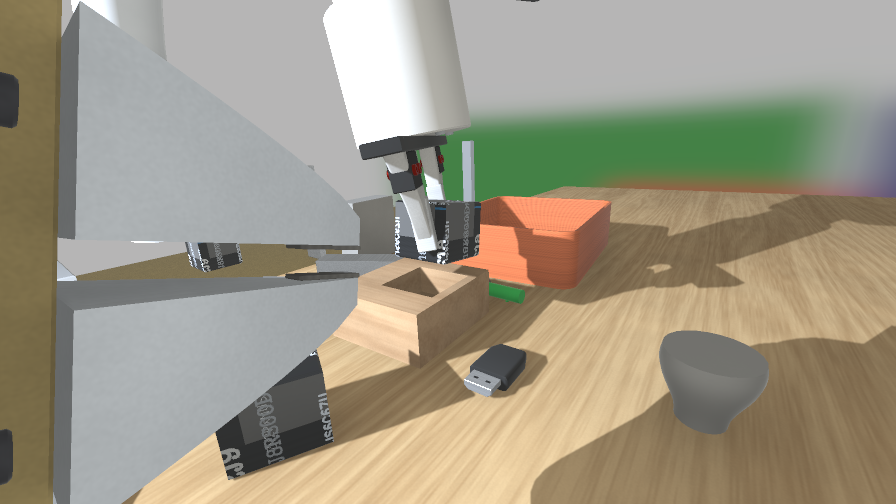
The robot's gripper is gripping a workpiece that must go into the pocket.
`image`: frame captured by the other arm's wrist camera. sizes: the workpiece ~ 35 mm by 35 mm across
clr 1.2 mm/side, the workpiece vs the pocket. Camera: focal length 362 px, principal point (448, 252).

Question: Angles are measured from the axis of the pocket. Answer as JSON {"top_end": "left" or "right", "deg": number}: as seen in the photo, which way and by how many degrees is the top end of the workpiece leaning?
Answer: {"top_end": "right", "deg": 4}

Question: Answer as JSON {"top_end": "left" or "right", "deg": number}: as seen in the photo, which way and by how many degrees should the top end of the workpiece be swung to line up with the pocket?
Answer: {"top_end": "left", "deg": 4}

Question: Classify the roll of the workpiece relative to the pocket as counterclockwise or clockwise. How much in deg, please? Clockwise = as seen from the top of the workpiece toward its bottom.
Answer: 1 deg clockwise

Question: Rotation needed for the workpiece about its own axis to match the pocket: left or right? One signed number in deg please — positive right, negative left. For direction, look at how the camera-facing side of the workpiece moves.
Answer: 1

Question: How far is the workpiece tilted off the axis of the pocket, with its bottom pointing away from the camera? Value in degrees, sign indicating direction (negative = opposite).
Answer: -6

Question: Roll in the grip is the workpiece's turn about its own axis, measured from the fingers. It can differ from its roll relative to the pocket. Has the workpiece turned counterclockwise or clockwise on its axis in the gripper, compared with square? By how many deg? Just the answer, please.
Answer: 28 deg clockwise

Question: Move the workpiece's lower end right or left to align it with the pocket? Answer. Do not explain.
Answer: Left

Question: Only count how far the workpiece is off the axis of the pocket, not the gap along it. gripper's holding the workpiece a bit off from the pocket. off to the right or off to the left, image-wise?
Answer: to the right
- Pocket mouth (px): (425, 280)
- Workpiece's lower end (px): (437, 256)
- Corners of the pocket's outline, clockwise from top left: (381, 285), (420, 266), (468, 275), (432, 297)
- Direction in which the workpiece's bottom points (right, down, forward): [-0.03, 0.98, 0.18]
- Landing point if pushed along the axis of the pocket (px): (439, 279)
